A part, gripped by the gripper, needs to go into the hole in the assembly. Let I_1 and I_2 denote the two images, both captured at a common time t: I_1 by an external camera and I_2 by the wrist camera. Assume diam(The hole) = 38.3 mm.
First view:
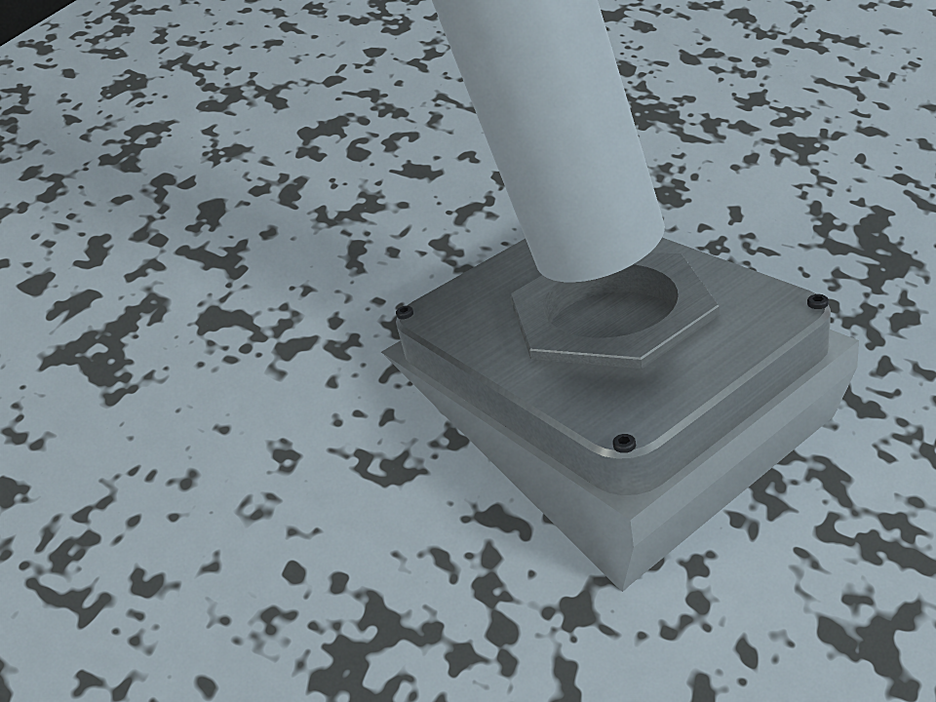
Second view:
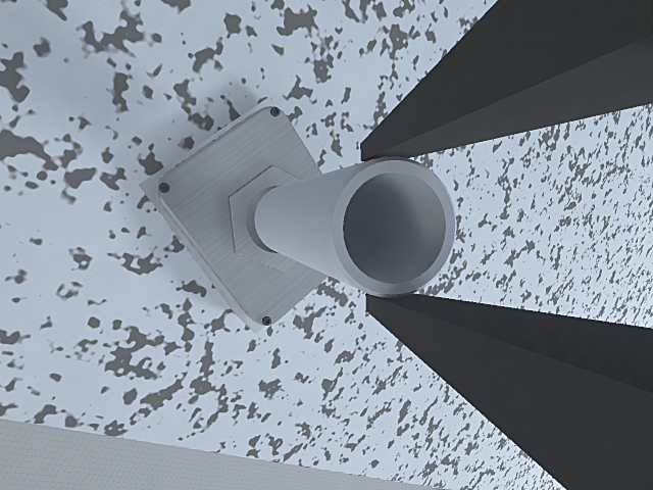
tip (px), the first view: (599, 243)
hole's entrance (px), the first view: (609, 298)
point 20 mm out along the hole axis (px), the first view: (602, 237)
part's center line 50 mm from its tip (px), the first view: (540, 75)
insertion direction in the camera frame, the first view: [0.18, 0.81, 0.56]
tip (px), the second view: (289, 219)
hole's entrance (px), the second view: (278, 219)
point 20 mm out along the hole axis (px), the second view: (292, 221)
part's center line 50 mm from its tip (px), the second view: (312, 221)
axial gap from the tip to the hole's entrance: 18.1 mm
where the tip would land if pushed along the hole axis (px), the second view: (276, 218)
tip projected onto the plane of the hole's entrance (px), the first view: (605, 298)

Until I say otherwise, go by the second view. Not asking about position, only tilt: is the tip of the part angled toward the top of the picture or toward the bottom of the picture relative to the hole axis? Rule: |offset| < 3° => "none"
none

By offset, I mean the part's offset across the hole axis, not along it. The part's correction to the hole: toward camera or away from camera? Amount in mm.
Away from camera, 1.1 mm.

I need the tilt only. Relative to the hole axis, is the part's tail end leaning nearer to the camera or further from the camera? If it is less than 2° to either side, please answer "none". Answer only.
nearer

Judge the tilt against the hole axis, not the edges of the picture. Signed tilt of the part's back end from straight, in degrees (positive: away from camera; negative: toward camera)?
-11°

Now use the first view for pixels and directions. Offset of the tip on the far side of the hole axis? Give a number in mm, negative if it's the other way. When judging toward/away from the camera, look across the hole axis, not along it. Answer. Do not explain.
0.6
